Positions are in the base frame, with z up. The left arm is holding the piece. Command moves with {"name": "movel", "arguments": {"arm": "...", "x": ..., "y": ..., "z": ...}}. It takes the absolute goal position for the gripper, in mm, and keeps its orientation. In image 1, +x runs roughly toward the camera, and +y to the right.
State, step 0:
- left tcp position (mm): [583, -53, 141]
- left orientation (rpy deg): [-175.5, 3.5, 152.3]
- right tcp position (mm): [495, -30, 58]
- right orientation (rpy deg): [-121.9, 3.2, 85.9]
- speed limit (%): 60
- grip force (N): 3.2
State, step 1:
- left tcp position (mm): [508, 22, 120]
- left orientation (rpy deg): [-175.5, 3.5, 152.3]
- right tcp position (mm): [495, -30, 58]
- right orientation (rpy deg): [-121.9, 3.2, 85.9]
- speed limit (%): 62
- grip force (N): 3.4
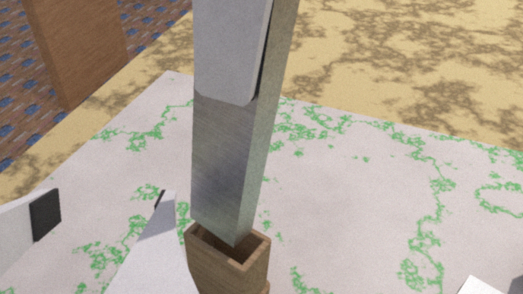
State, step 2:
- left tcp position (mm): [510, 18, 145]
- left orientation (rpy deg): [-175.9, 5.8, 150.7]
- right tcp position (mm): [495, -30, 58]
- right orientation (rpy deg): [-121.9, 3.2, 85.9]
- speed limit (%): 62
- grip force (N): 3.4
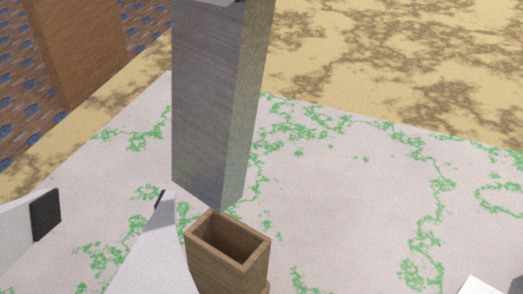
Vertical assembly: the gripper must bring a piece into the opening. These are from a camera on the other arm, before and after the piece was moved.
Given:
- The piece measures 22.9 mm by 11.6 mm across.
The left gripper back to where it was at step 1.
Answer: {"name": "movel", "arguments": {"arm": "left", "x": 508, "y": 22, "z": 120}}

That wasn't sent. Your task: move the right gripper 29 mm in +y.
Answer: {"name": "movel", "arguments": {"arm": "right", "x": 495, "y": -1, "z": 58}}
